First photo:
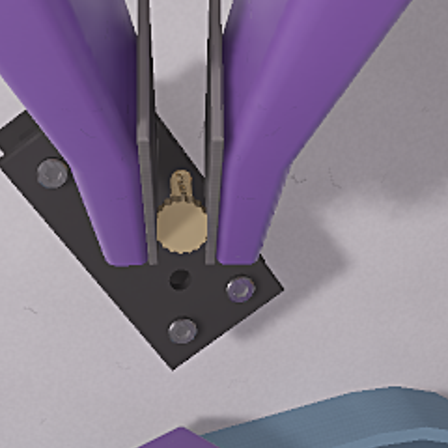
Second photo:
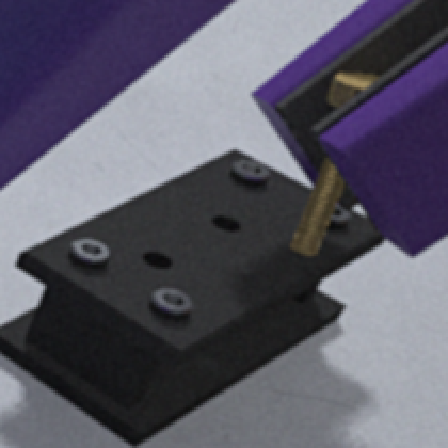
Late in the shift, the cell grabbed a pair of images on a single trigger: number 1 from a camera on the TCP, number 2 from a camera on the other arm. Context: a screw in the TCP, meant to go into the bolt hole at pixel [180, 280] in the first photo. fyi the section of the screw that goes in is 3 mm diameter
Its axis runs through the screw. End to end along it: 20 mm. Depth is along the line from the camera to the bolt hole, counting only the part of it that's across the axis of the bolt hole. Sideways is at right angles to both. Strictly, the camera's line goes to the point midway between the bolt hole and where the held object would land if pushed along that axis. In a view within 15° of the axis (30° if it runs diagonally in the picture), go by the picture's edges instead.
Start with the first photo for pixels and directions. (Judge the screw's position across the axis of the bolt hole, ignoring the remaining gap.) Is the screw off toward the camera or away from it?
toward

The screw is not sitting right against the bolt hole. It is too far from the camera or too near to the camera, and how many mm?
Too near to the camera, by 15.2 mm.

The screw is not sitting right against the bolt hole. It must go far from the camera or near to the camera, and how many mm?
Far from the camera, by 15.2 mm.

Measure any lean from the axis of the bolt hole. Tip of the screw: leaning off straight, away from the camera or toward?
Away

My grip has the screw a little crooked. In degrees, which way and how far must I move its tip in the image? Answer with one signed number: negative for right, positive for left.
10°

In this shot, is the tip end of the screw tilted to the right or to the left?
It's tilted to the right.

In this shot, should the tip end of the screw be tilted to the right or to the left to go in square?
It should be tilted to the left.
